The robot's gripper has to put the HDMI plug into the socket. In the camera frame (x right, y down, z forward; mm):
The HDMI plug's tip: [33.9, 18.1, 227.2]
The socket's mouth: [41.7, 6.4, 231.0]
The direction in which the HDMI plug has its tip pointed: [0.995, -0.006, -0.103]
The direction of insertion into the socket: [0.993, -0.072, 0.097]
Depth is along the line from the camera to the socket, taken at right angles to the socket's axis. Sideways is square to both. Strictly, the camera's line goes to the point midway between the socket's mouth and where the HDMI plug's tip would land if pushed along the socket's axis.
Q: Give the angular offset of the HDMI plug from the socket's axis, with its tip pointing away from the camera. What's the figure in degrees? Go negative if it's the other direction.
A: -11.3

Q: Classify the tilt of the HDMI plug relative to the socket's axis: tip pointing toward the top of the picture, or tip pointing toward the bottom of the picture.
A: Down

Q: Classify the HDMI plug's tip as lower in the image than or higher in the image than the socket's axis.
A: Lower

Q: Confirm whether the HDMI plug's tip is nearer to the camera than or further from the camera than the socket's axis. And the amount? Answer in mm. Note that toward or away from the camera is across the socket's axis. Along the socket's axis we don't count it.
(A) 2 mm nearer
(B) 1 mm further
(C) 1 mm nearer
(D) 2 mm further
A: A
